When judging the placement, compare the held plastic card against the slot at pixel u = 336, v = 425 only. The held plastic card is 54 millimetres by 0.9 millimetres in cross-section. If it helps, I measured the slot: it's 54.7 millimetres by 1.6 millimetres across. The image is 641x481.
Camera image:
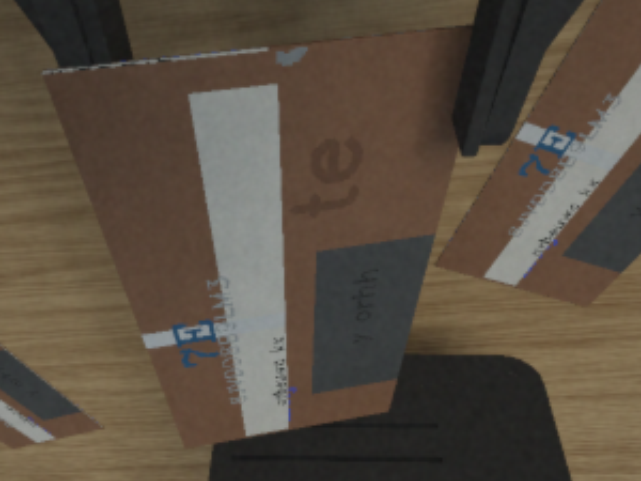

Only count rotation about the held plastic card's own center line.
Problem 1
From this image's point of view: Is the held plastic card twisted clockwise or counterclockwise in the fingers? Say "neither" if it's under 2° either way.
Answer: counterclockwise

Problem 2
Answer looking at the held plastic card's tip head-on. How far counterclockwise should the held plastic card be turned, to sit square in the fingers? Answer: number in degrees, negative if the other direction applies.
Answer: 12

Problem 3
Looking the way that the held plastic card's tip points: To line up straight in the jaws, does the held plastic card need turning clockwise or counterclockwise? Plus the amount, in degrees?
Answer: clockwise, 12°

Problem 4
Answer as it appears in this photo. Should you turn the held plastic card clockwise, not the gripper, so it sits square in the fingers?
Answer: yes
